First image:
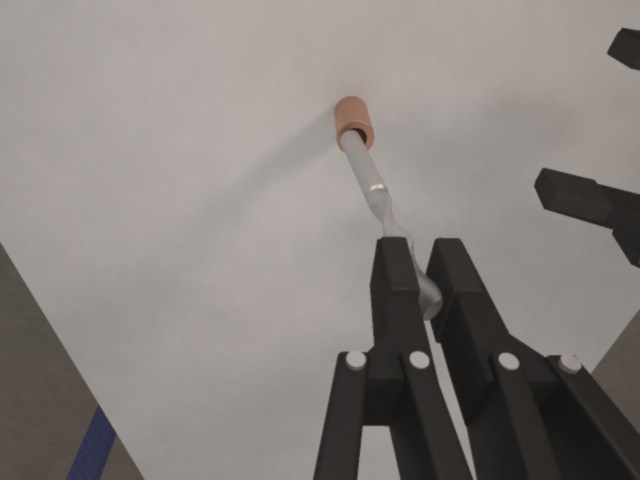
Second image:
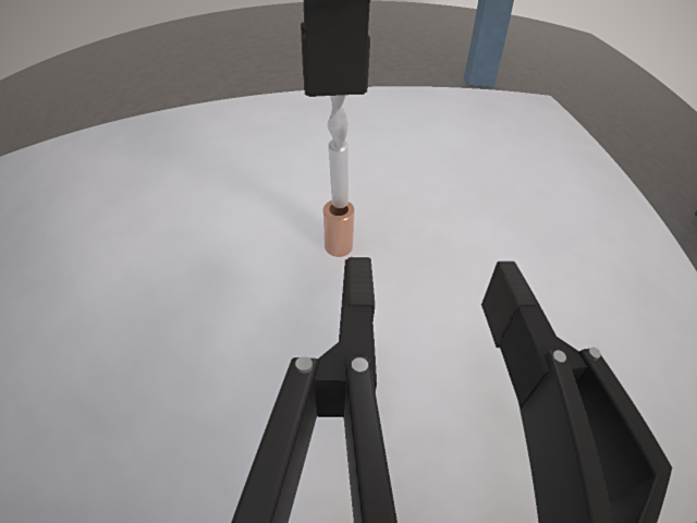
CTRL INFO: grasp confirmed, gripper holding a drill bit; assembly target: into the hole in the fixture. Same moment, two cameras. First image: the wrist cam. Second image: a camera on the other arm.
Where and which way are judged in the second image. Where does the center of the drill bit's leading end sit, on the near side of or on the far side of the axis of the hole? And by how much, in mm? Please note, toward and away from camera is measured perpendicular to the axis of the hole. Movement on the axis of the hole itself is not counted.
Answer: Far side, 3.4 mm
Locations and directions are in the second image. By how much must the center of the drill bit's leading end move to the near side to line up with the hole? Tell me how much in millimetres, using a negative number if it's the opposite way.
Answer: 3.4
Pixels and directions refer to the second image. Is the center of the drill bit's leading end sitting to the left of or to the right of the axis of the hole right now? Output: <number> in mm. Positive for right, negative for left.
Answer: 0.8
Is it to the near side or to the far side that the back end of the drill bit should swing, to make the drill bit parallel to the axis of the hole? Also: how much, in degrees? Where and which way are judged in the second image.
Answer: Far side, 10°
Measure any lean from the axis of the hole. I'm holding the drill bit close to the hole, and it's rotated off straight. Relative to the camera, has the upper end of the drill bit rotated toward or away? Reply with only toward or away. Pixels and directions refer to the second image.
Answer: toward
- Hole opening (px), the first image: (355, 138)
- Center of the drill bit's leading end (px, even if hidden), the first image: (349, 138)
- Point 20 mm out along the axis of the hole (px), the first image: (358, 157)
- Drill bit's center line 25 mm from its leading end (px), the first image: (362, 164)
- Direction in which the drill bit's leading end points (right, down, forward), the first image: [-0.18, -0.66, 0.73]
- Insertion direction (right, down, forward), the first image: [-0.01, -0.63, 0.78]
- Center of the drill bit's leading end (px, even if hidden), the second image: (340, 202)
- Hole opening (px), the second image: (338, 209)
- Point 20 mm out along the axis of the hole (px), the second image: (338, 184)
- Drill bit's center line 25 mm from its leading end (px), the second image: (339, 175)
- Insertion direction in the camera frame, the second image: [-0.02, 0.62, 0.79]
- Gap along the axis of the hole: 2.3 mm
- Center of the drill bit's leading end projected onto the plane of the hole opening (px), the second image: (340, 205)
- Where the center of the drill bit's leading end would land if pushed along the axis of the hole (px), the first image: (349, 136)
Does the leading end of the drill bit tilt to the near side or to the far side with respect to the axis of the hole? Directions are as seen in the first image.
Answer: Near side
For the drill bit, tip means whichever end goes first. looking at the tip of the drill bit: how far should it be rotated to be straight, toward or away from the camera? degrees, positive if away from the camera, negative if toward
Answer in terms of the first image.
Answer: +5°
